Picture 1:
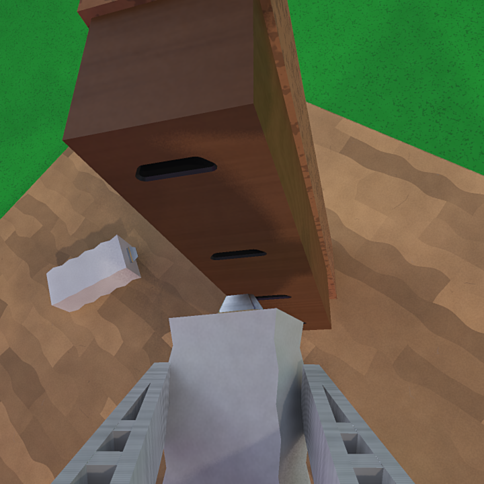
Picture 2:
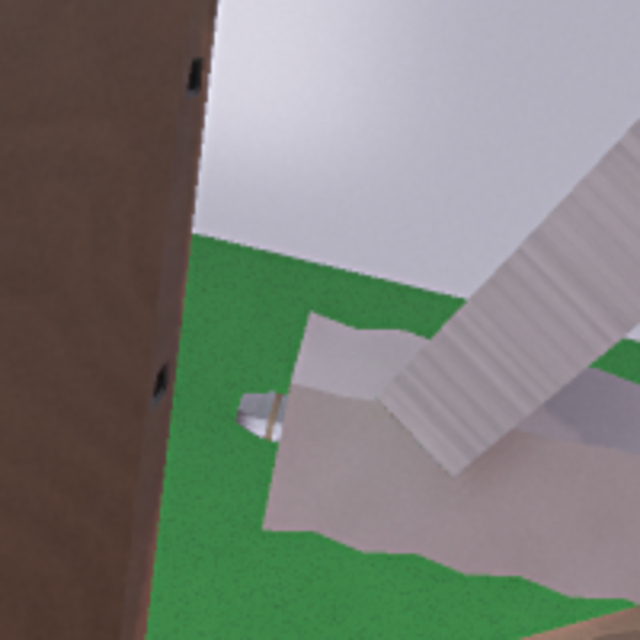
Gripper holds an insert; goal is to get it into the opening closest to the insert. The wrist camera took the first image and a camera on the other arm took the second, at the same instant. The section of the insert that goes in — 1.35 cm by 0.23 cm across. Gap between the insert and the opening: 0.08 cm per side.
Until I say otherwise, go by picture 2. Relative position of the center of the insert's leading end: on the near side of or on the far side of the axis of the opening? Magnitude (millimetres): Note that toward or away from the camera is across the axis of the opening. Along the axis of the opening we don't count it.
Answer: Far side, 0.4 mm

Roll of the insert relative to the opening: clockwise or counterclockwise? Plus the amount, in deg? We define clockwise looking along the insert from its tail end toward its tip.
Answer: Counterclockwise, 9°

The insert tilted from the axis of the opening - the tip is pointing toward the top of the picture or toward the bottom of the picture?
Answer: Up

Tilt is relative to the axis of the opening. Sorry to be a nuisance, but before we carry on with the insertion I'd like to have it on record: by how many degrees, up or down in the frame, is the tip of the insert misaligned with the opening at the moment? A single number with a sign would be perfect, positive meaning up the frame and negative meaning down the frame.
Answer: +4°

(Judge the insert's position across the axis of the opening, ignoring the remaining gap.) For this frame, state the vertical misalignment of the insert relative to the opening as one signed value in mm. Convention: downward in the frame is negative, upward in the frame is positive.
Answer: -1.6 mm

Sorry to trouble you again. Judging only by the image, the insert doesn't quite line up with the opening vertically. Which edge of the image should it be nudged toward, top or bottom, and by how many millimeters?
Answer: Top, 1.6 mm

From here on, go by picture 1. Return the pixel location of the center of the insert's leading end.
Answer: (238, 295)

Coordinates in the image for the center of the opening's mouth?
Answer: (237, 254)

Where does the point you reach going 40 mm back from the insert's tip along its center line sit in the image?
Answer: (238, 462)

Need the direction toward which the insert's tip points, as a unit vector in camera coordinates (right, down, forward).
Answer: [0.00, -0.94, 0.35]

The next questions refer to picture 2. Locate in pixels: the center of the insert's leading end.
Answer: (239, 406)

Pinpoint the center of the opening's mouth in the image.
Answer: (161, 384)

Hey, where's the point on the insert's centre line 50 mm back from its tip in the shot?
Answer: (603, 482)

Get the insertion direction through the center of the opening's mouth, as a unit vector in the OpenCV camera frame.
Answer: [-0.98, -0.13, 0.15]

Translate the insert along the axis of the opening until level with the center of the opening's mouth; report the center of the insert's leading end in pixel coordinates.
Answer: (159, 395)

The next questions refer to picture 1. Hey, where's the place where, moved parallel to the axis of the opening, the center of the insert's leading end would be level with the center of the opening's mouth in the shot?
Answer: (238, 256)

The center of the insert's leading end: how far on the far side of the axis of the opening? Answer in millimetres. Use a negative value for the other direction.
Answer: 1.6

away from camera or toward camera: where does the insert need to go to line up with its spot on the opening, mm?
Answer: toward camera, 1.6 mm
